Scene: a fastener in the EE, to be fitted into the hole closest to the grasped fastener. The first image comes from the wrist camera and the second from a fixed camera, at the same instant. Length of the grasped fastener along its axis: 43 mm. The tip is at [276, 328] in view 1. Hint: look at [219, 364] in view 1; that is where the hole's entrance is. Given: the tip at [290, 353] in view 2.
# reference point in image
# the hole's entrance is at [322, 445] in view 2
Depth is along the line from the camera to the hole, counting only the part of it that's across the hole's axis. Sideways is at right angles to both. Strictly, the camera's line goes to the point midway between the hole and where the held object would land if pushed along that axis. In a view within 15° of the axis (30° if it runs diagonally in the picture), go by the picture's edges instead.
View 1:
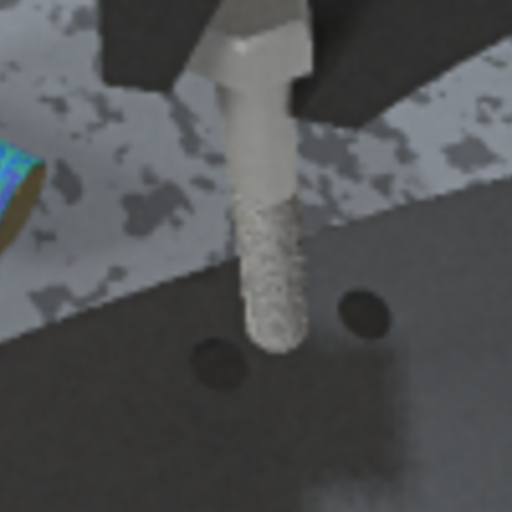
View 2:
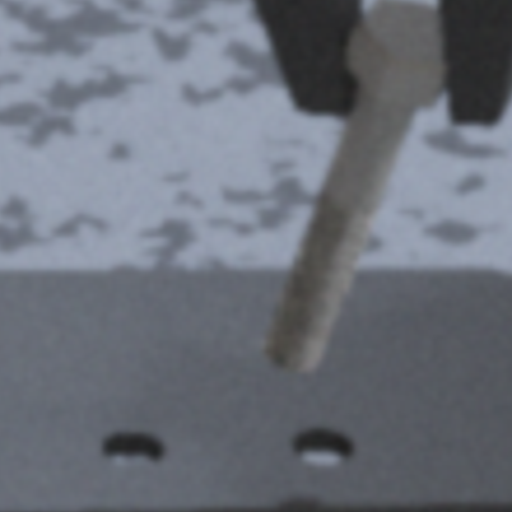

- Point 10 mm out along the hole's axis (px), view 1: [238, 326]
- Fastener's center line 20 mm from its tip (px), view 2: [345, 208]
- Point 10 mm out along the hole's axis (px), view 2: [329, 359]
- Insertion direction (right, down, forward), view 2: [-0.12, 0.76, 0.63]
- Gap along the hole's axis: 9.9 mm
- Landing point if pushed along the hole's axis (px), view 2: [284, 438]
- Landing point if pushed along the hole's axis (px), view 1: [255, 365]

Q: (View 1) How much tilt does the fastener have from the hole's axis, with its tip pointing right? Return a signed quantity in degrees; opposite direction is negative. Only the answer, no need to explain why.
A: 18

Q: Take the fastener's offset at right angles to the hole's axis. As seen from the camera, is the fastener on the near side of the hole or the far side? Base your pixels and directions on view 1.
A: far

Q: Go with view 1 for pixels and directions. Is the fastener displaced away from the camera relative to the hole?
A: Yes

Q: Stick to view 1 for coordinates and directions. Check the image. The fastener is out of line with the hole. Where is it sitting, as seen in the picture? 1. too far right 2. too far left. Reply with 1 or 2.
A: 1

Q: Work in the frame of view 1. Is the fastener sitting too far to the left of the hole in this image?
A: No
